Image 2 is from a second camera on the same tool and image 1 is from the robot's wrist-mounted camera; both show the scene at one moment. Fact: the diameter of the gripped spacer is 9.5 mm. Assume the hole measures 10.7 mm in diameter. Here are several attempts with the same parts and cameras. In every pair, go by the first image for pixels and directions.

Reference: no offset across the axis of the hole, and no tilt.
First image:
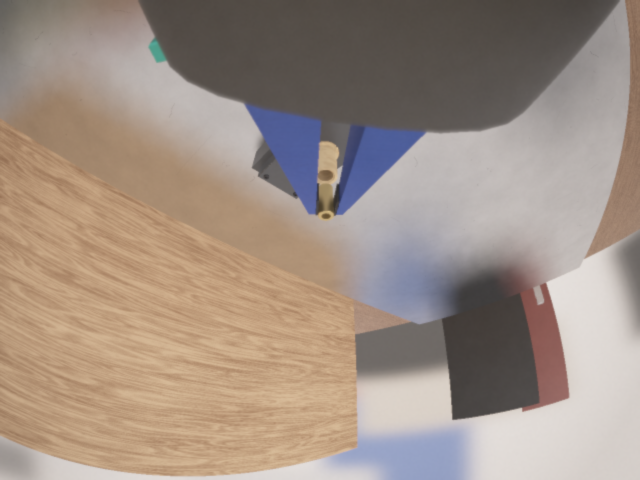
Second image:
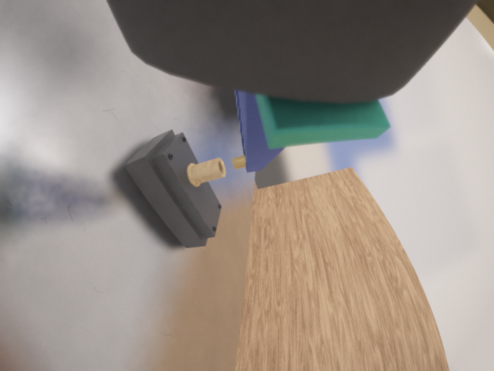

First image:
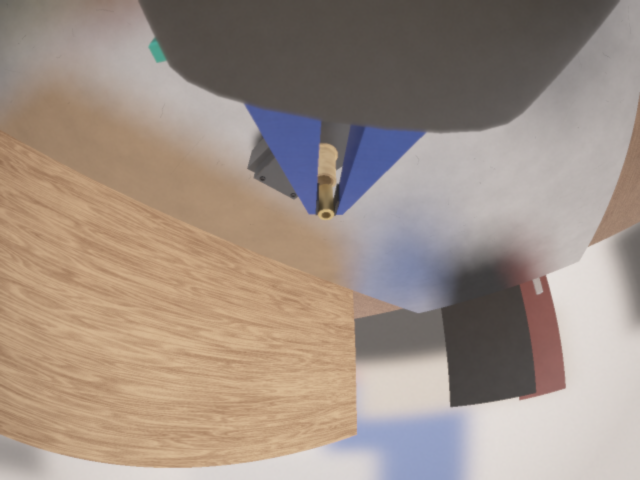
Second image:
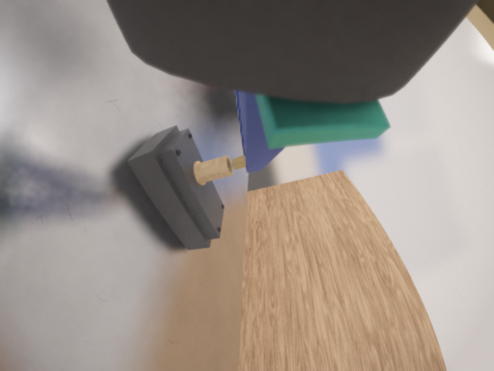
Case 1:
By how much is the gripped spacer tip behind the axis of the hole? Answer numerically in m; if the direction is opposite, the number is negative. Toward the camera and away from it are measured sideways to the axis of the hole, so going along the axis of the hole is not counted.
0.004

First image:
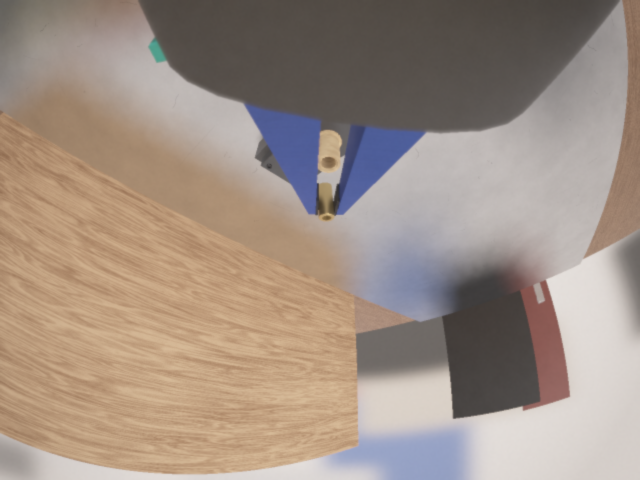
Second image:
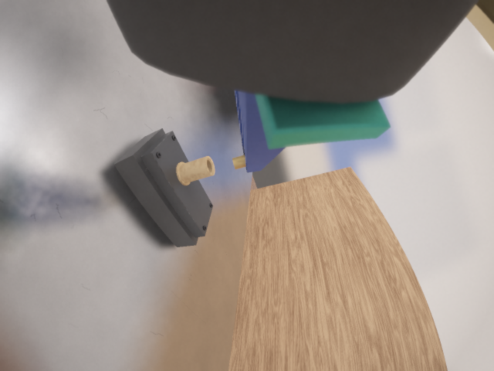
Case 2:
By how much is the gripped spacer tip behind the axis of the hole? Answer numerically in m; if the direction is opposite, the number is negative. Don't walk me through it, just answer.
0.003
